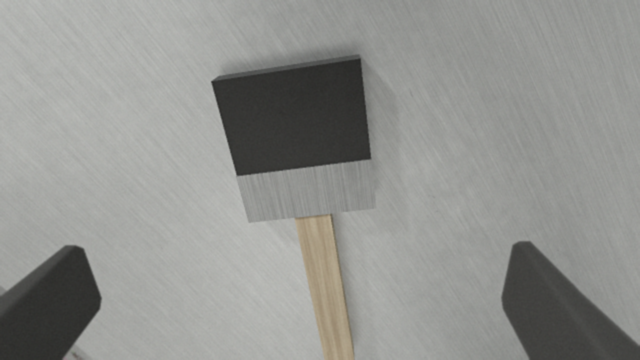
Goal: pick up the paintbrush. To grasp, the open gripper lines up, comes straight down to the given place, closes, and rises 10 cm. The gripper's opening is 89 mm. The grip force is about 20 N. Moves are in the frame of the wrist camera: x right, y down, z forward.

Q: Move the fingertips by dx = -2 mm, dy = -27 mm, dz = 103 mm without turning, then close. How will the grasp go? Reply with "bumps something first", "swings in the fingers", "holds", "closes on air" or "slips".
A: holds

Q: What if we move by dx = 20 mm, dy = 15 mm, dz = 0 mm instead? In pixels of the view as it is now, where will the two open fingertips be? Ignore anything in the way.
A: (183, 341) and (601, 343)
